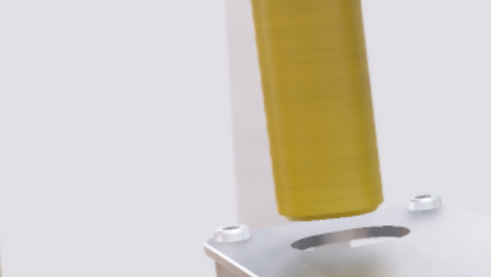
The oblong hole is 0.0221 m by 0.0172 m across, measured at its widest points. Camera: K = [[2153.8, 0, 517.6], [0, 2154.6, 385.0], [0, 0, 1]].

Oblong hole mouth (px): (351, 238)
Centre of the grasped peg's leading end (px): (331, 213)
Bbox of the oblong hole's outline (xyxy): [291, 225, 410, 250]
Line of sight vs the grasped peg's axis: 80 degrees
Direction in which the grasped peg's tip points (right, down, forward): [0.10, 0.96, 0.26]
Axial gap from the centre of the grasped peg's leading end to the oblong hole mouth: 0.49 cm
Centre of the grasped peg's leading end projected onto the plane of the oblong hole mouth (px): (334, 239)
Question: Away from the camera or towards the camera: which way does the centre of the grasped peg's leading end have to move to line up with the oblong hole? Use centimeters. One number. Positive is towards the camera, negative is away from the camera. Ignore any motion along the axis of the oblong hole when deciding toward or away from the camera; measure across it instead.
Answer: 0.04
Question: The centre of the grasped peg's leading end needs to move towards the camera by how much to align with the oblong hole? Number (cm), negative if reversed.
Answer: 0.04
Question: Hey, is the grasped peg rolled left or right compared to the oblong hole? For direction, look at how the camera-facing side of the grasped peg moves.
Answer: Left
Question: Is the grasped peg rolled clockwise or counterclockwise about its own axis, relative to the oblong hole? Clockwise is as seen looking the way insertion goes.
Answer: Clockwise
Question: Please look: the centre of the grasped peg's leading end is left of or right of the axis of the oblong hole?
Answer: Left
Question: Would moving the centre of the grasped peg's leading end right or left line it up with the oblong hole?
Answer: Right
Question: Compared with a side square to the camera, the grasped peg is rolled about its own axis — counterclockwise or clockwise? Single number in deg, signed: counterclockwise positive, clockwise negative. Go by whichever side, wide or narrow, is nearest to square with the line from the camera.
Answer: -3
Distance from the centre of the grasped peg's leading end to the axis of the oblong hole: 0.30 cm
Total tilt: 0 degrees
